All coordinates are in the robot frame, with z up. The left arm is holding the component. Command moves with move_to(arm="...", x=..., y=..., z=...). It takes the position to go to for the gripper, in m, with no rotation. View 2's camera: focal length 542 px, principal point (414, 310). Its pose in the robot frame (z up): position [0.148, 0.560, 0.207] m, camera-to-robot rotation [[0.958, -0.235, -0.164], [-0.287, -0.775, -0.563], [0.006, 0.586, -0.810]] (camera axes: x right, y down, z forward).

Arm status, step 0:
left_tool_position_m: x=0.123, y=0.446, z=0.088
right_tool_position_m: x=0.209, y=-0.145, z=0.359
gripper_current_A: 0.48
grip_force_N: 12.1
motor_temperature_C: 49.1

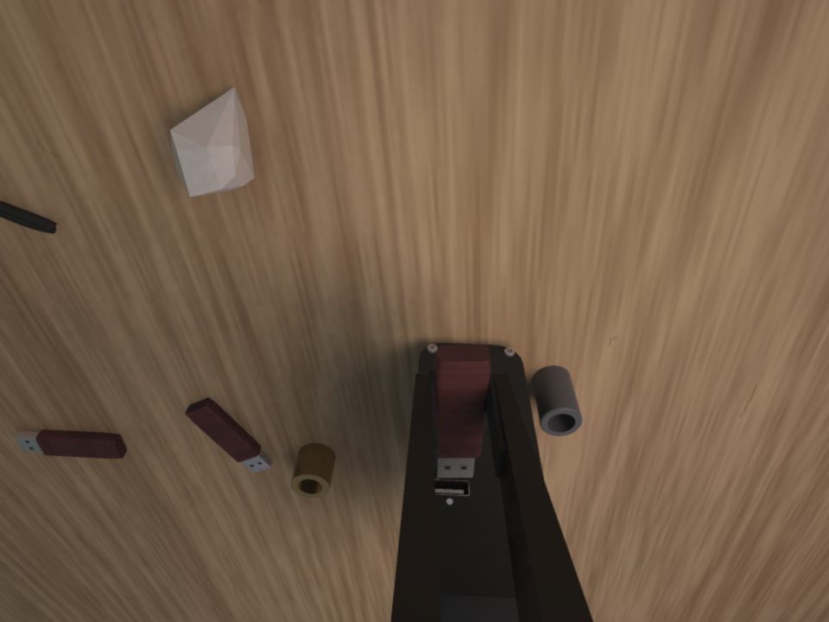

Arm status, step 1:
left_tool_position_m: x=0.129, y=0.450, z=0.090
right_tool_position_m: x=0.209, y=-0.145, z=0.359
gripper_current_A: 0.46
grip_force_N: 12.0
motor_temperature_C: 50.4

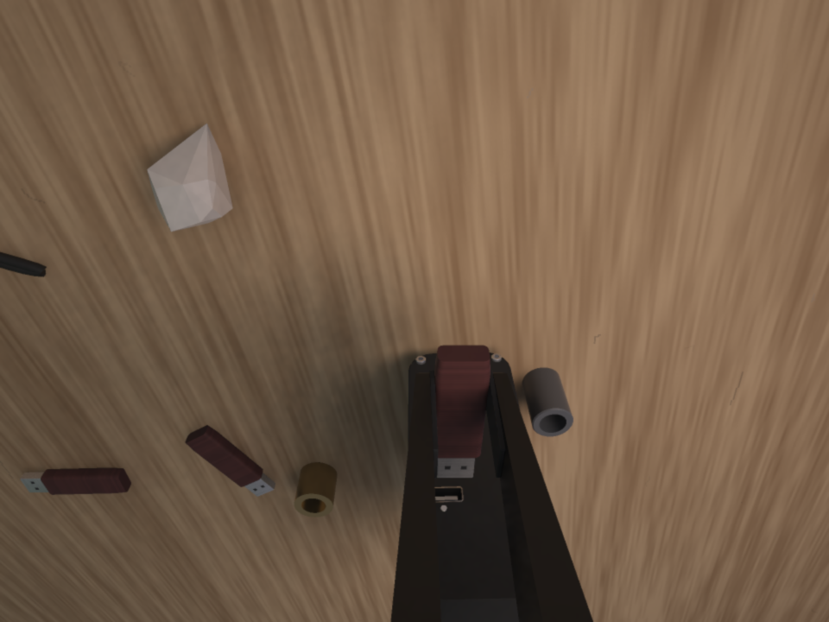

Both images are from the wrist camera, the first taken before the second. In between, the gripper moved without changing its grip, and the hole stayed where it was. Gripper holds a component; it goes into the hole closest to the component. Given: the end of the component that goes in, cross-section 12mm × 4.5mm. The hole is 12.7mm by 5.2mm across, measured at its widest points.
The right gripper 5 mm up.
move_to(arm="right", x=0.209, y=-0.145, z=0.364)
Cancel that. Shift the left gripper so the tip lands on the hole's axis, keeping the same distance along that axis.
move_to(arm="left", x=0.125, y=0.451, z=0.093)
